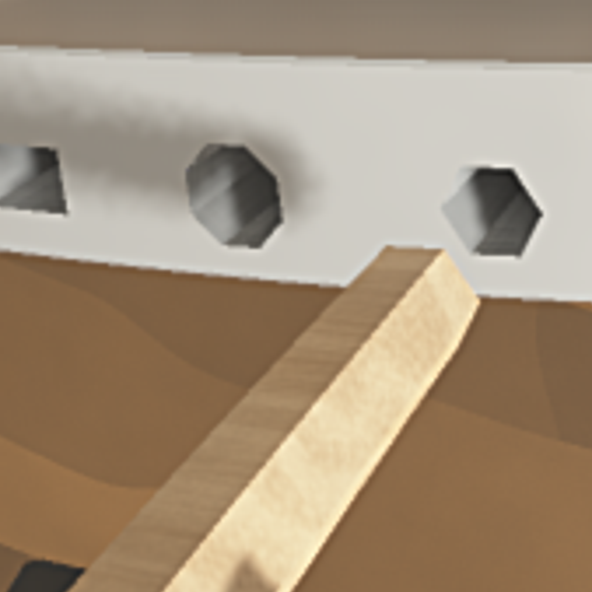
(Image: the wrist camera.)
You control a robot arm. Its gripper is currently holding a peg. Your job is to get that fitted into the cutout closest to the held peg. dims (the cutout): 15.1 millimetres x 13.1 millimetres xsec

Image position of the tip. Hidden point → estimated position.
[422, 295]
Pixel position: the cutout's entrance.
[491, 211]
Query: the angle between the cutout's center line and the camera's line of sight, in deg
28 deg
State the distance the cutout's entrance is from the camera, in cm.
18.7 cm
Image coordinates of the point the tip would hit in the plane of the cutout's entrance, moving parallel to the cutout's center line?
[490, 211]
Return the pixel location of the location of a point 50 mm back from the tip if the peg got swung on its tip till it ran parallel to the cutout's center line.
[239, 525]
